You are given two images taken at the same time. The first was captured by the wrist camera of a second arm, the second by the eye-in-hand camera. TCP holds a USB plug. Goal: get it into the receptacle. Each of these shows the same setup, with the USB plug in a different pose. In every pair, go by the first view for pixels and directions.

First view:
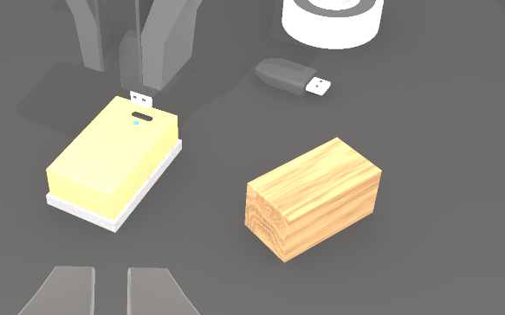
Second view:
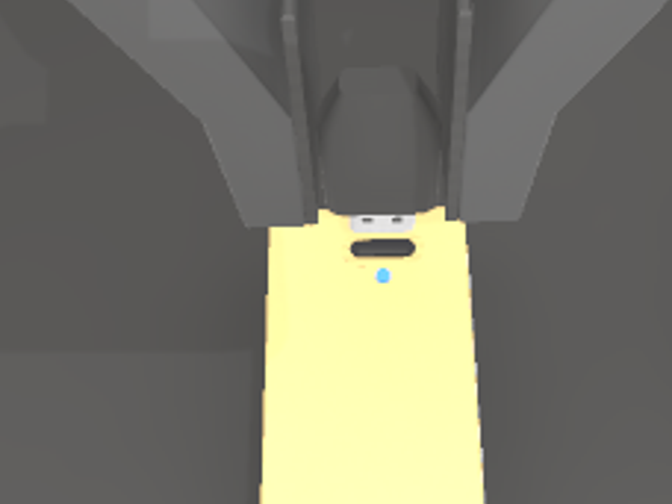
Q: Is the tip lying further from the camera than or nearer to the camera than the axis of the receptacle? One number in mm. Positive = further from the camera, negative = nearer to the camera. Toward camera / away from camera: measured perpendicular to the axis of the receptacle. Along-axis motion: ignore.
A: 0.0
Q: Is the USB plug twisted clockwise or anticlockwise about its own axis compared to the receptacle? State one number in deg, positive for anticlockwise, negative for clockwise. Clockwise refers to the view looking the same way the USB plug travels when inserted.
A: 0
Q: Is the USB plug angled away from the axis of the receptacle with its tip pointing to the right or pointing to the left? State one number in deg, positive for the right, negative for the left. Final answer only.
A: 0

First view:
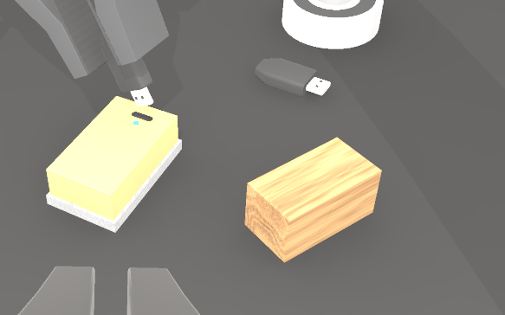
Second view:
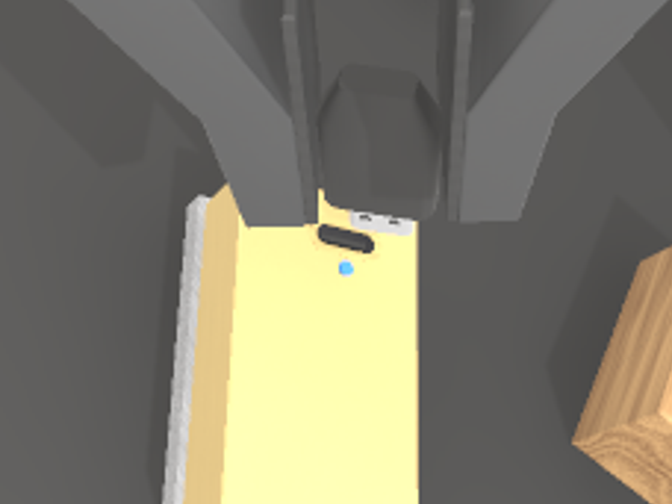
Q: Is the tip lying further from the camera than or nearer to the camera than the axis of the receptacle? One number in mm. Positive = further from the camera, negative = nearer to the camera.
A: -1.0
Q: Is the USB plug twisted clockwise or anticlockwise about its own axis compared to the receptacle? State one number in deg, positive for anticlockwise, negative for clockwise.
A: -12
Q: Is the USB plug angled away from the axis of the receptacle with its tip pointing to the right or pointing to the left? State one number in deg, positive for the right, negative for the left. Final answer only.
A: 22

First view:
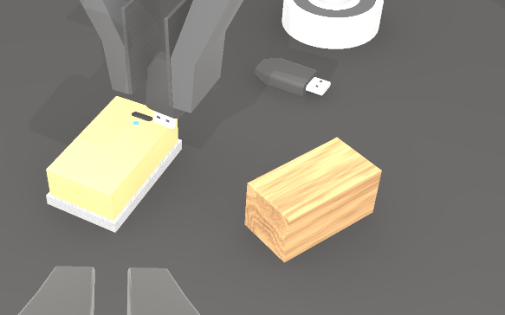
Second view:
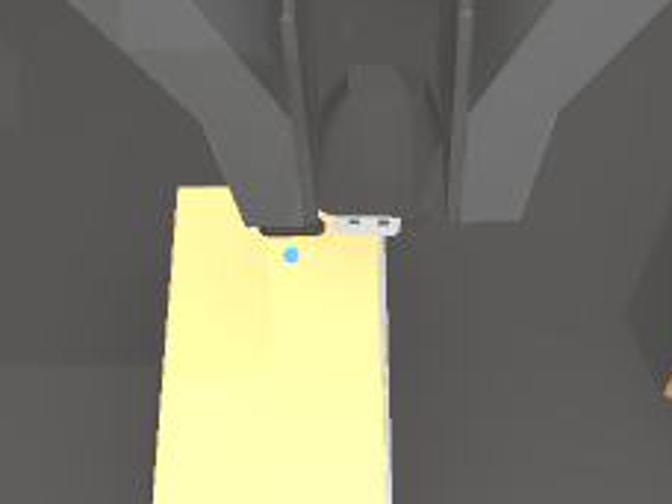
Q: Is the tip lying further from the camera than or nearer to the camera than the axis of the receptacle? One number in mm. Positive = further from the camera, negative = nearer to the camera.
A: -5.3
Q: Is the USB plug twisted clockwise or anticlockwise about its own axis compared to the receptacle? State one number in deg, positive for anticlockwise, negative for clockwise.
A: 0
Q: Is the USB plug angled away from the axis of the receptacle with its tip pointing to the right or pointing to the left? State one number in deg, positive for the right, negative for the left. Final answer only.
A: -4

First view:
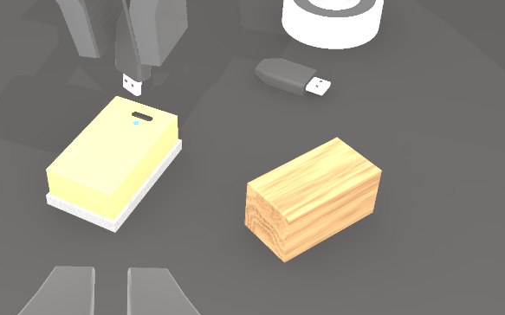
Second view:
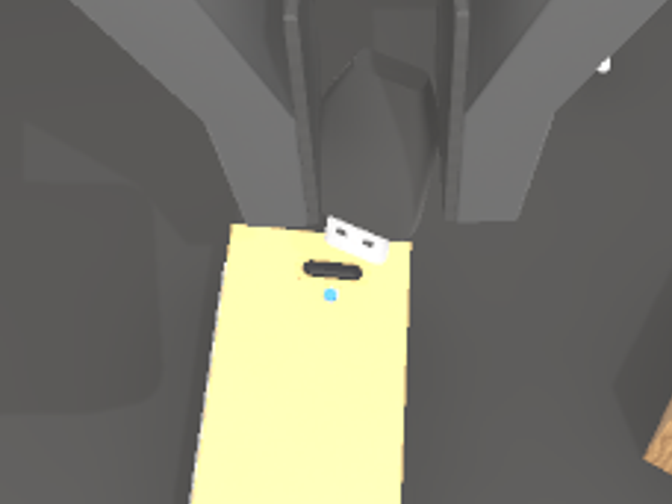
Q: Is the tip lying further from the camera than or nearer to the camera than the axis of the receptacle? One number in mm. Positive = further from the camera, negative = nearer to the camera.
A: -8.3
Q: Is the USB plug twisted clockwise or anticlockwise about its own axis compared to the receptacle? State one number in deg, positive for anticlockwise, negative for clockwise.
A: -21
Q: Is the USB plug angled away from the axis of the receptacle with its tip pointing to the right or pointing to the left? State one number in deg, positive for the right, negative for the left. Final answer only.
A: -5

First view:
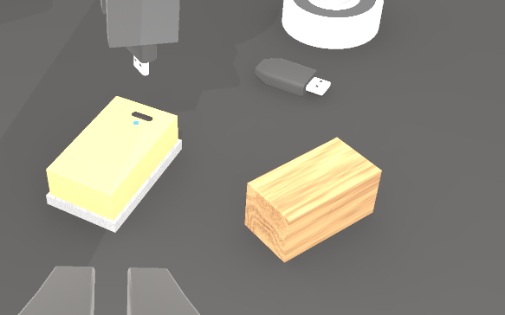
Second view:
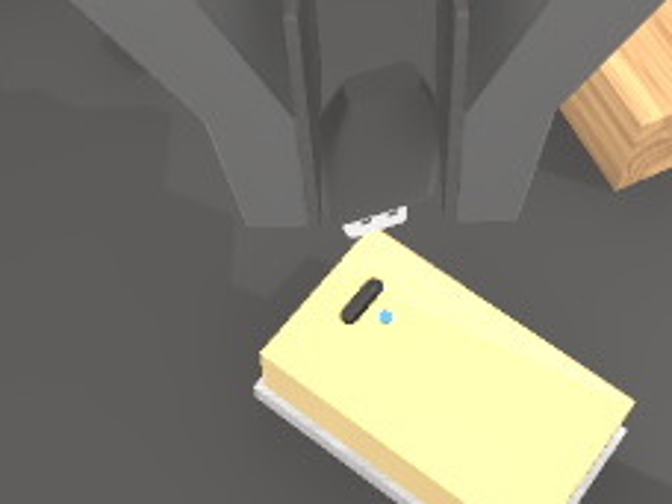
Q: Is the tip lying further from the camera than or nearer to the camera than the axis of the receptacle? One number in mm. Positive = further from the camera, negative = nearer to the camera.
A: -1.2
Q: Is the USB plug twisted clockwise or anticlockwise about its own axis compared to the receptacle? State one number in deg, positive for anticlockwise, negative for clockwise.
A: -32
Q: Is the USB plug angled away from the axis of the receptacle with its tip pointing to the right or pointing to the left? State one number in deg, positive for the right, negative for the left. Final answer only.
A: -1
